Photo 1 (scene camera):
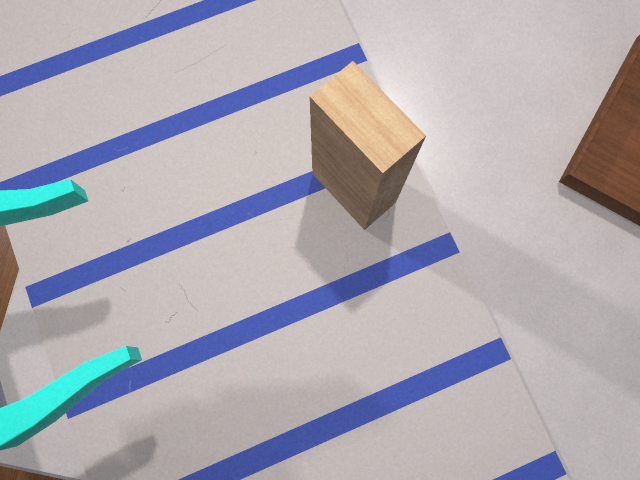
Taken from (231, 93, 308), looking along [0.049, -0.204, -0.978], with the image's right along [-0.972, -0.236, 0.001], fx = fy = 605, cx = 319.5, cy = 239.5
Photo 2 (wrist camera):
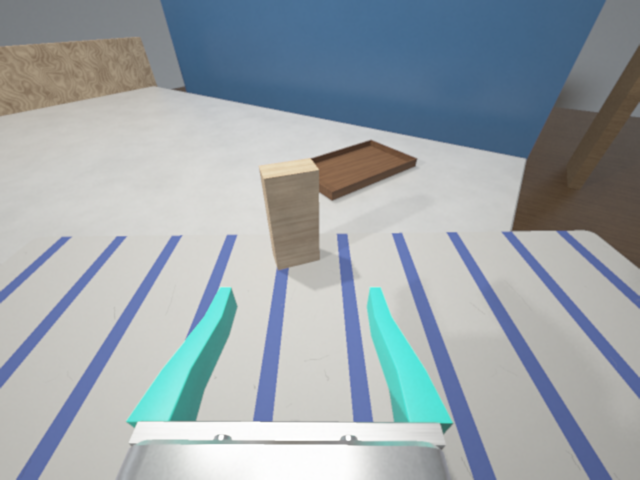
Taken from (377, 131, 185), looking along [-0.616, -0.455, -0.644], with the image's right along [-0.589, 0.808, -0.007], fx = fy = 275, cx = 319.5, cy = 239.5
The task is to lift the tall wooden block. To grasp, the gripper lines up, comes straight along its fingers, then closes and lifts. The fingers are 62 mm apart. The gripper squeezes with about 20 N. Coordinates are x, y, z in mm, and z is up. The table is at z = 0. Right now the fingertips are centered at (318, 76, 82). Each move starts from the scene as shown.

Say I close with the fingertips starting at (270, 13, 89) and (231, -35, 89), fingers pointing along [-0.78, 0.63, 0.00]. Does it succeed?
Yes

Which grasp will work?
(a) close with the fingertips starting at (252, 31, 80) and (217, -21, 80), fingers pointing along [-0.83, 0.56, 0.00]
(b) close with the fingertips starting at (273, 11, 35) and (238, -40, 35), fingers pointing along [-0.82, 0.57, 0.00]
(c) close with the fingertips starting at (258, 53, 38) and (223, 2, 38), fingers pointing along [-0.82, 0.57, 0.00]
(a)

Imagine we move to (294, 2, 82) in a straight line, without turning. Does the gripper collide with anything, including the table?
No

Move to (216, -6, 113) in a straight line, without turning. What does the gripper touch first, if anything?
Nothing
